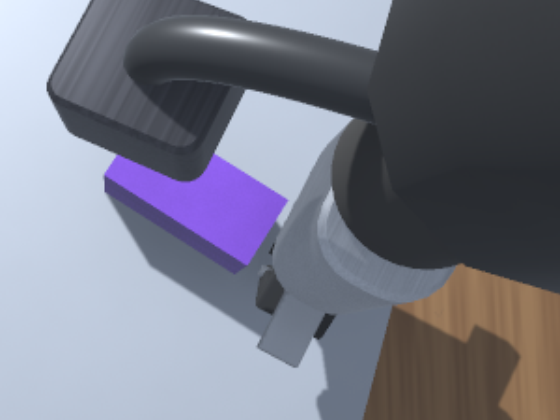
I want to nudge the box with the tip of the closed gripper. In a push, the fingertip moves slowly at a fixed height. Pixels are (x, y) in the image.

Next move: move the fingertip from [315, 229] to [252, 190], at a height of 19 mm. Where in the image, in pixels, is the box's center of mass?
[191, 195]

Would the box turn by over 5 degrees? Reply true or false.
true
